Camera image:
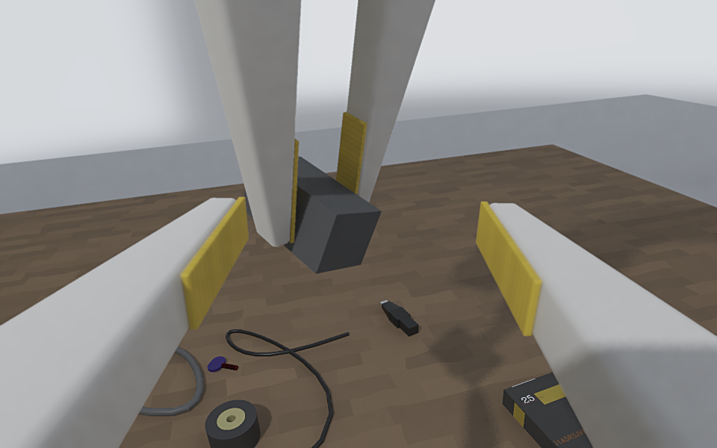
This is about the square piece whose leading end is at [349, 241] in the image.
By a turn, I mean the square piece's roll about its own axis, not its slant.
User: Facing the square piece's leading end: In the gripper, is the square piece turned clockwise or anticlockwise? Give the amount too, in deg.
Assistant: clockwise, 17 degrees
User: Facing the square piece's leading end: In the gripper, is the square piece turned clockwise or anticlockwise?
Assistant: clockwise
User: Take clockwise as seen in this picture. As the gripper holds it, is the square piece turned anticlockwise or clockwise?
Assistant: clockwise
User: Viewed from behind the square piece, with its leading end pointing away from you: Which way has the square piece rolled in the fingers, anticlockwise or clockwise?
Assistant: anticlockwise
